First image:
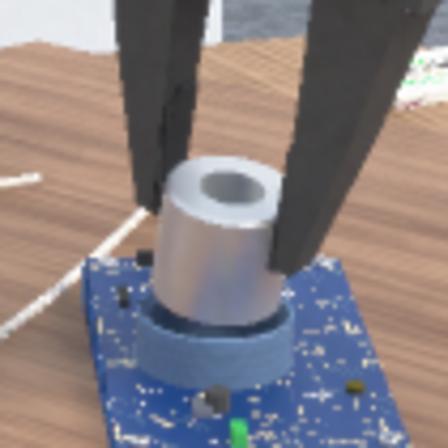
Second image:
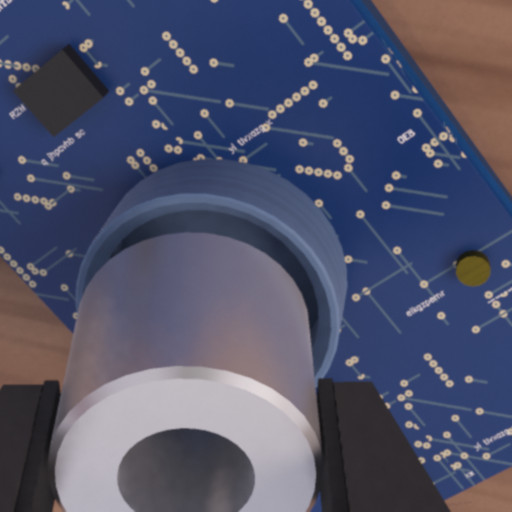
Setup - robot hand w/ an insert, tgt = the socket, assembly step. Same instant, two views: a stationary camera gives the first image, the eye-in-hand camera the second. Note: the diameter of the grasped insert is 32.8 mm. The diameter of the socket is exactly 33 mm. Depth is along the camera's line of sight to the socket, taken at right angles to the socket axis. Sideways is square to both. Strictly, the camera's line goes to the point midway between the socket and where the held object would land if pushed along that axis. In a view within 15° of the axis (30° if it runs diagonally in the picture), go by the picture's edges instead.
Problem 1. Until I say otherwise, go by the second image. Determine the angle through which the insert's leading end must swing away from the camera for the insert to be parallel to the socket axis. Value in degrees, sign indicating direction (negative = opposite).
2
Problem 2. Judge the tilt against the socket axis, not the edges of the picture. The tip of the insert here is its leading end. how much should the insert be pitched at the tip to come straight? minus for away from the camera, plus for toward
-2°
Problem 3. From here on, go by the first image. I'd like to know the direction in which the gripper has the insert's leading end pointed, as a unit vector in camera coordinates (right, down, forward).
[-0.14, 0.81, 0.57]
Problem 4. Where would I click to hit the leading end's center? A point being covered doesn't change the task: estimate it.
(216, 289)
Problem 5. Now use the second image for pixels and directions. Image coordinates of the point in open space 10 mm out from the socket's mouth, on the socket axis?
(190, 354)
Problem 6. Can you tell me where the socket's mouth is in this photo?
(205, 318)
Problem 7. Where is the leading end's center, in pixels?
(193, 331)
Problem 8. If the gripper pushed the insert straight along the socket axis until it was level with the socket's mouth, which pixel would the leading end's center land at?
(201, 313)
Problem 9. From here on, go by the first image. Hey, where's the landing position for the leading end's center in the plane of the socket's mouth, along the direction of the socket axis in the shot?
(215, 308)
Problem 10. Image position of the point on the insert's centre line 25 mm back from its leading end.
(229, 204)
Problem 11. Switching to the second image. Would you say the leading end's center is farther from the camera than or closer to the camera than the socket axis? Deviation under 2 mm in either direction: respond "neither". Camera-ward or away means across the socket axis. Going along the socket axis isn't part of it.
neither
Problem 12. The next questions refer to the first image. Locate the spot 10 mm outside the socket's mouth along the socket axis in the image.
(217, 272)
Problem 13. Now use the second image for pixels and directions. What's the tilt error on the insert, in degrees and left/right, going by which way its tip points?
12° left
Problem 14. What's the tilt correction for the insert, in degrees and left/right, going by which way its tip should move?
12° right
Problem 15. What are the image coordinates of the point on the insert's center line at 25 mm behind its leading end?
(187, 453)
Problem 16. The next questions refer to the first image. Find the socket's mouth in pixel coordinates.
(215, 309)
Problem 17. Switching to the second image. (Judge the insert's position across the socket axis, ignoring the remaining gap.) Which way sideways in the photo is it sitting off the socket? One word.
left
